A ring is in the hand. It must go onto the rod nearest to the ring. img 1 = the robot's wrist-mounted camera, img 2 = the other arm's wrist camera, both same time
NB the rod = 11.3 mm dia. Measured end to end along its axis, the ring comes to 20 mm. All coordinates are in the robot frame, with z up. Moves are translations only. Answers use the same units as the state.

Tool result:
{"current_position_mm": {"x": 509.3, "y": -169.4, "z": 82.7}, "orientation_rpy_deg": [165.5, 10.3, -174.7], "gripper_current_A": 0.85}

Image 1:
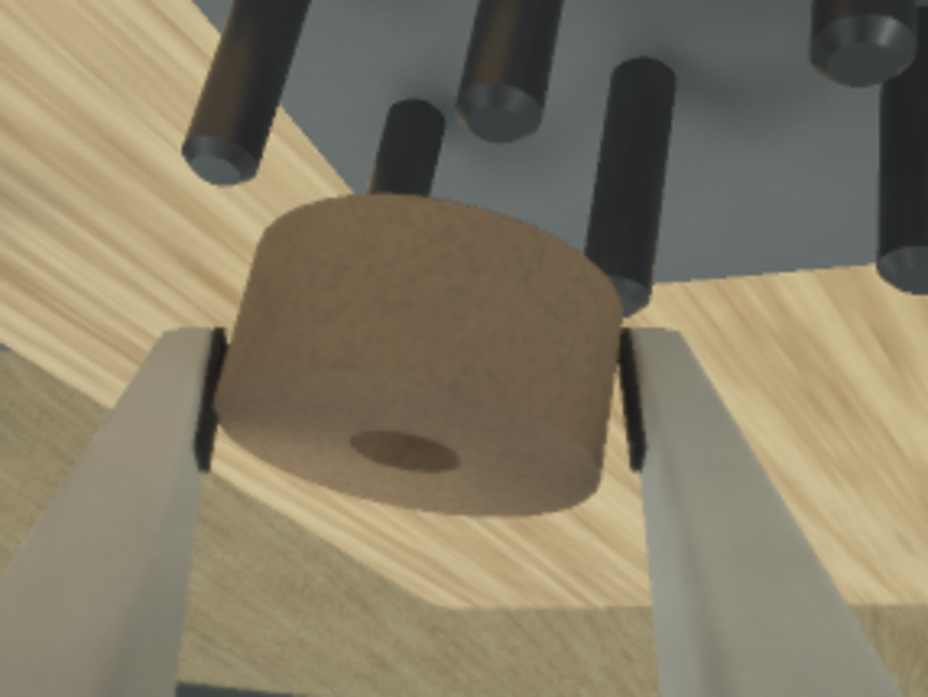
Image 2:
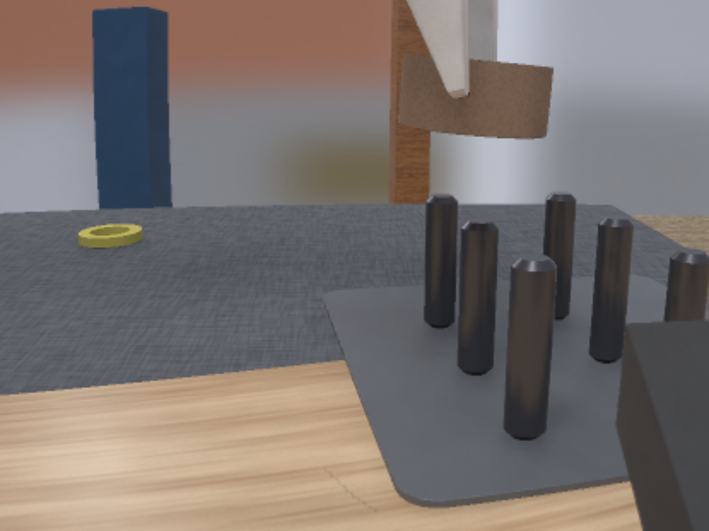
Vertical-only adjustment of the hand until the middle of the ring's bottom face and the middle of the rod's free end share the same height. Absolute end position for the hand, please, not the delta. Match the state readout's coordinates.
{"x": 509.3, "y": -169.4, "z": 55.6}

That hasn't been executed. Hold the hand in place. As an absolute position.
{"x": 509.3, "y": -169.4, "z": 82.7}

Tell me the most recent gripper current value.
0.85 A
